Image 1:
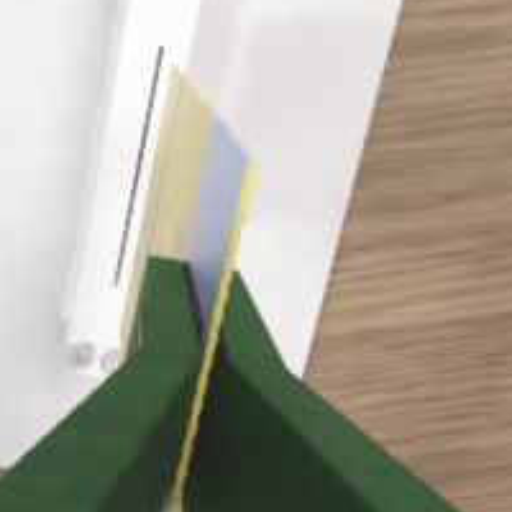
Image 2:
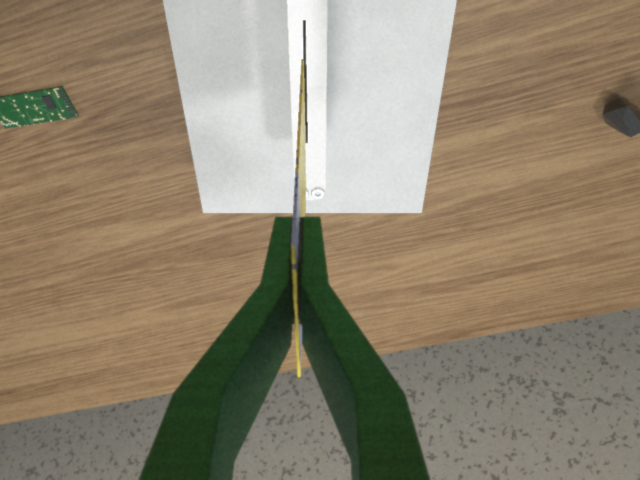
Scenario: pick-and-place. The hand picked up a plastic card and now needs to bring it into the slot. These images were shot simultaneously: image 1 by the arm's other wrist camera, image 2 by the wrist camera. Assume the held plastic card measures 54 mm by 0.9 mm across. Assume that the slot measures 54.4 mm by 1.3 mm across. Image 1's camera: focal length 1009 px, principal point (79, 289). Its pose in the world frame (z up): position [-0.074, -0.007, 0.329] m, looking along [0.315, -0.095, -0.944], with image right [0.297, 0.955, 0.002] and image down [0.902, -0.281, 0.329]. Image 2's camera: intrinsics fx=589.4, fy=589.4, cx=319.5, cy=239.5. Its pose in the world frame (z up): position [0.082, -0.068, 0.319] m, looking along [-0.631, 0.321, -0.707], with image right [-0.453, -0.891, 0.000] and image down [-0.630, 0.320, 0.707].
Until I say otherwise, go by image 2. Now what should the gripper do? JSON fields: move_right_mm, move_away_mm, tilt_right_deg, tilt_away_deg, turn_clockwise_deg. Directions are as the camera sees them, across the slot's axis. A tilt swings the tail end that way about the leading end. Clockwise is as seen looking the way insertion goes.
{"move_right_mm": 0.0, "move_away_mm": 0.2, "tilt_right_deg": 0, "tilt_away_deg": 0, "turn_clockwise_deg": 0}
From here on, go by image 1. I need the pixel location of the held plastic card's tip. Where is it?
(146, 204)
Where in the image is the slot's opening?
(137, 170)
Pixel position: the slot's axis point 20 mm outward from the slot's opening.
(143, 192)
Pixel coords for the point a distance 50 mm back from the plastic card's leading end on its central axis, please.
(170, 290)
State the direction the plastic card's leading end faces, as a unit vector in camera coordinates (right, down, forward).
[-0.01, -0.33, 0.94]
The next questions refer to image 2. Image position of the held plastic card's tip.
(304, 127)
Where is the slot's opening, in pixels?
(305, 86)
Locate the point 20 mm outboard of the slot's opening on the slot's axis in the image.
(304, 115)
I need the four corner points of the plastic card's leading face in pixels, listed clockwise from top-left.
(301, 62), (303, 62), (306, 183), (304, 183)
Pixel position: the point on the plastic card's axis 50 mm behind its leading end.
(300, 223)
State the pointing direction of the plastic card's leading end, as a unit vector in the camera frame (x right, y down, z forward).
[0.00, -0.71, 0.71]
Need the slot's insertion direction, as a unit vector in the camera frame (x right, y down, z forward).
[0.00, -0.71, 0.71]
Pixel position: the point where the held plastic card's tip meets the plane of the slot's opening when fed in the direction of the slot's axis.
(305, 86)
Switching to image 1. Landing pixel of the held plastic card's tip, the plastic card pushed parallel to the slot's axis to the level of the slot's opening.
(137, 171)
